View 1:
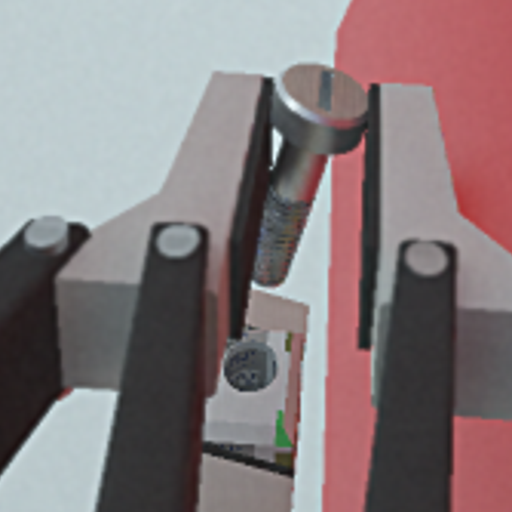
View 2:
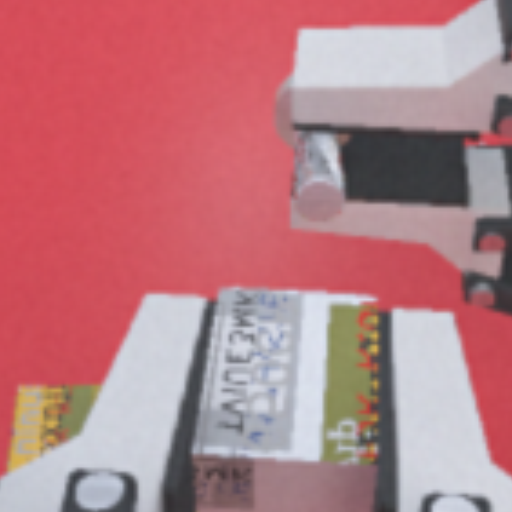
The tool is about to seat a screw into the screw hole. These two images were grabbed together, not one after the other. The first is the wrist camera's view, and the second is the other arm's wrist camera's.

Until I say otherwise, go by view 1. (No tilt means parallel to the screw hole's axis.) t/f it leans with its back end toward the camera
false
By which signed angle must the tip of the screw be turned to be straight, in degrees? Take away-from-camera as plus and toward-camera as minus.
+3°
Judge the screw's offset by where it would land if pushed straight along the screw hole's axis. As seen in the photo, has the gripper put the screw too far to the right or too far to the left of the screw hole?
It has put it too far to the right.
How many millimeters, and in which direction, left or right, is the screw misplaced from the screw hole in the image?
1.8 mm, right
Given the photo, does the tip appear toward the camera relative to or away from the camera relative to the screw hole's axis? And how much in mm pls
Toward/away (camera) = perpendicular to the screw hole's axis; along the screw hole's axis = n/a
toward, 3.4 mm
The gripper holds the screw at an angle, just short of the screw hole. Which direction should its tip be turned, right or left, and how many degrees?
Right, 15 degrees
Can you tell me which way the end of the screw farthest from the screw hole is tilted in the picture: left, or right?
Right
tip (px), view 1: (263, 269)
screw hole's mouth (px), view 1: (250, 365)
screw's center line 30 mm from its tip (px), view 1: (318, 111)
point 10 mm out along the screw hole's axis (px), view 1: (251, 321)
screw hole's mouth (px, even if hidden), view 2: (287, 324)
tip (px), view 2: (319, 201)
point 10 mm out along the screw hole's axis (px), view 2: (292, 265)
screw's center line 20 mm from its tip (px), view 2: (316, 139)
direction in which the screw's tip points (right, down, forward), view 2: [0.03, 0.36, -0.93]
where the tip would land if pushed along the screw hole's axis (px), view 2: (310, 335)
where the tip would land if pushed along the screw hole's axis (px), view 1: (260, 384)
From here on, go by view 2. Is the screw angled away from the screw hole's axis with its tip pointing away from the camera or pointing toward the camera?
toward
